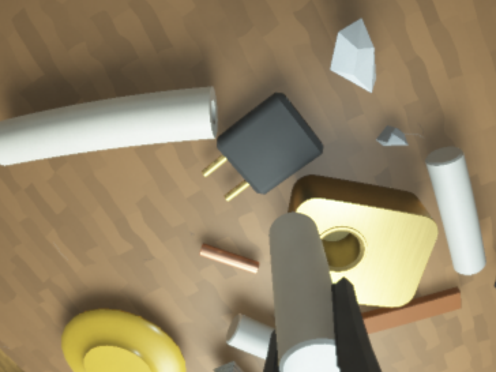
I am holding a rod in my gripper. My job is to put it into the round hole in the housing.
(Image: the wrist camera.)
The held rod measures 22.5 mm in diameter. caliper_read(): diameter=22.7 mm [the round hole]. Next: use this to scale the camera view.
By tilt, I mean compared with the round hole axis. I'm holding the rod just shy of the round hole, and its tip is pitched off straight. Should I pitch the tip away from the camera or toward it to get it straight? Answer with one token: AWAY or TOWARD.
AWAY
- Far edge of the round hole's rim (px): (342, 268)
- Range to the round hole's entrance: 22.0 cm
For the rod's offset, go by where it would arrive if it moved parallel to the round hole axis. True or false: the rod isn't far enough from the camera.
True
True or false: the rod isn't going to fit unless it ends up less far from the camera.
False
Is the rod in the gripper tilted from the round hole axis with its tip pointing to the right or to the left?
Left
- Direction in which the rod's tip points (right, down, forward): [-0.10, -0.57, 0.81]
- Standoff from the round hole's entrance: 22.1 mm
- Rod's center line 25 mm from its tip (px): (298, 264)
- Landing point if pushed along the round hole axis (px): (291, 211)
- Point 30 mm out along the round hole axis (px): (348, 284)
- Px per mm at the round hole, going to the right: 1.9
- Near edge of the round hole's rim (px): (337, 233)
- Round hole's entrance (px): (340, 251)
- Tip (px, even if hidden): (293, 233)
